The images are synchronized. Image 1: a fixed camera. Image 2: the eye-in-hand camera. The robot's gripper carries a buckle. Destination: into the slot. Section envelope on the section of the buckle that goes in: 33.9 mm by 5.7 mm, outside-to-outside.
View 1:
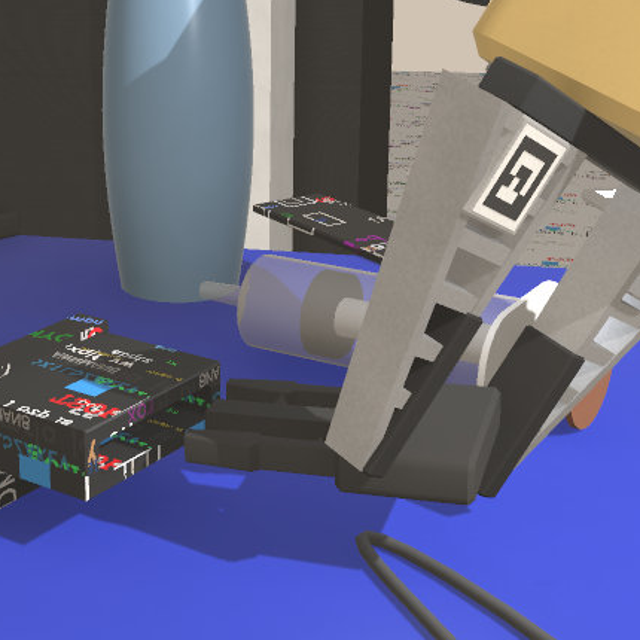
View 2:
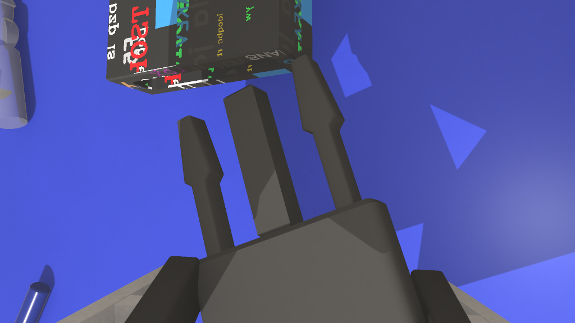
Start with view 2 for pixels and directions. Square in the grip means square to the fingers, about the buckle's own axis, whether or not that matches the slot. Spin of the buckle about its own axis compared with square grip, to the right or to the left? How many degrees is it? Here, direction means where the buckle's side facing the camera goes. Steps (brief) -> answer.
Across its tip, its midline runs from x=184, y=124 to x=312, y=59
Square in the fingers, that would run from x=168, y=113 to x=319, y=74
So it's rolled about 27° to the left
Final answer: 27° left
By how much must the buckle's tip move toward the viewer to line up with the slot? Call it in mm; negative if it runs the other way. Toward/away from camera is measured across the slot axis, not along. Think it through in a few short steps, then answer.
View 2: tip at x=244, y=93, slot at x=205, y=75
View 1: tip at x=209, y=418, slot at x=157, y=428
Let g be the gap along the axis, d the offset away from view 2's camera, and s the offset to the right in view 2
s ≈ 7.8 mm
In view 2 it looks 3.2 mm out along the axis: 0.96 g + 0.28 d - 0.01 s = 3.2
In view 1 it looks -4.7 mm across the axis (down is positive): 0.99 d + 0.11 s = -4.7
Solving: g = 5.1 mm, d = -5.6 mm
Final answer: -5.6
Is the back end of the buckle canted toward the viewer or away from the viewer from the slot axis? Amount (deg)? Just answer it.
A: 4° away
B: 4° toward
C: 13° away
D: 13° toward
D
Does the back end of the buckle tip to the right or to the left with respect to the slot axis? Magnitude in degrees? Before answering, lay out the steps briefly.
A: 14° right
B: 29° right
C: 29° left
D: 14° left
Tip at x=244, y=93
30 mm back along its center line: x=284, y=242
If it were straight, that would be at x=243, y=249
The difference has a component of 38.7 px to the right
At about 5.46 px/mm, that's 38.7 / 5.46 = 7.1 mm
Its back end leans asin(7.1 / 30) = 14° that way, so its tip points to the left
Final answer: A
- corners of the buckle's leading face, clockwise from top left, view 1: x=230, y=377, x=231, y=403, x=185, y=463, x=184, y=434
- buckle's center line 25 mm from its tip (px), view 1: x=338, y=430
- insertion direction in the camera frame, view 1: [-0.75, -0.18, 0.63]
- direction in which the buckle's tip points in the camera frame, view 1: [-0.92, -0.05, 0.39]
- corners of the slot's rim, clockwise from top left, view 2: x=129, y=82, x=271, y=57, x=289, y=67, x=152, y=90
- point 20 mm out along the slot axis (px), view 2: x=203, y=172
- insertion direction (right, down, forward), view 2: [0.00, -0.99, 0.12]
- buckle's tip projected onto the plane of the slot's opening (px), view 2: x=244, y=68
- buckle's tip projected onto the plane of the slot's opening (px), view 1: x=187, y=412
